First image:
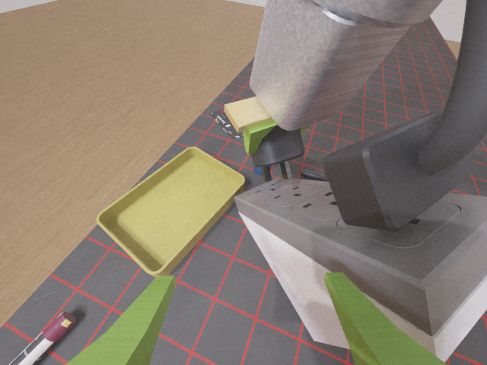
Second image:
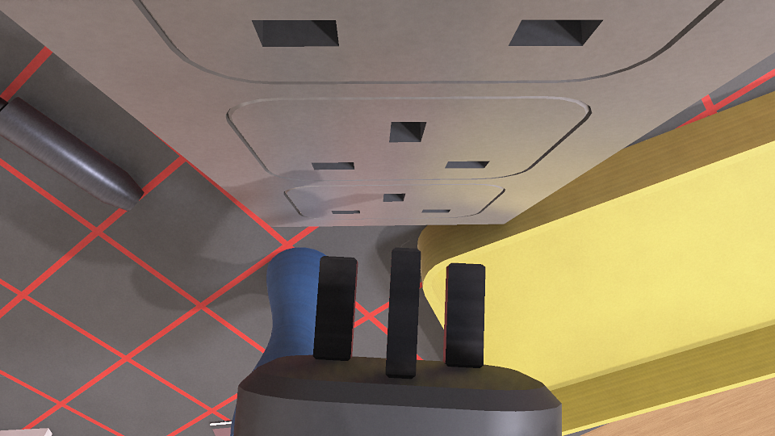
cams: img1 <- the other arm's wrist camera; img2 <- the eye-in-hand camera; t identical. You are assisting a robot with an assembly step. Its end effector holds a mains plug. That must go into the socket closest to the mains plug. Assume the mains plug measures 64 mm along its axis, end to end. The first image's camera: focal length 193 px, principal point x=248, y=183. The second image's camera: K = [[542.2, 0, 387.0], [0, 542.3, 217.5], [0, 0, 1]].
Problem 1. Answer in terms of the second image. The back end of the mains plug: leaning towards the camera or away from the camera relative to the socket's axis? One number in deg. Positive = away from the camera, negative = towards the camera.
0
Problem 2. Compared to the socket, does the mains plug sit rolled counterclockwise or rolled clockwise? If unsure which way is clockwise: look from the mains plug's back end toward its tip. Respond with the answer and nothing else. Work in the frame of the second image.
Counterclockwise
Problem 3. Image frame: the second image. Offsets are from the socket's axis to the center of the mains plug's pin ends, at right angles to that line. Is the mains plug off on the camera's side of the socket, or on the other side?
the other side
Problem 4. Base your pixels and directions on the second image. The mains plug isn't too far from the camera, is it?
Yes, it is.
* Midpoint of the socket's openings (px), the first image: x=292, y=193
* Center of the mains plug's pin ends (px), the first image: x=283, y=178
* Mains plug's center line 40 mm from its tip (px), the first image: x=273, y=136
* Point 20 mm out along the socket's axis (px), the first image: x=286, y=173
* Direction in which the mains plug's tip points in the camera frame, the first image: [0.26, 0.95, 0.19]
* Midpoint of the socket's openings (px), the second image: x=403, y=148
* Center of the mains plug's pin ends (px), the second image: x=404, y=255
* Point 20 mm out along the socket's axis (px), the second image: x=406, y=285
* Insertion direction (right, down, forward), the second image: [-0.02, -0.99, 0.16]
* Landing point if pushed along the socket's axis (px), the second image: x=402, y=162
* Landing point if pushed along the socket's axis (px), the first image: x=287, y=192
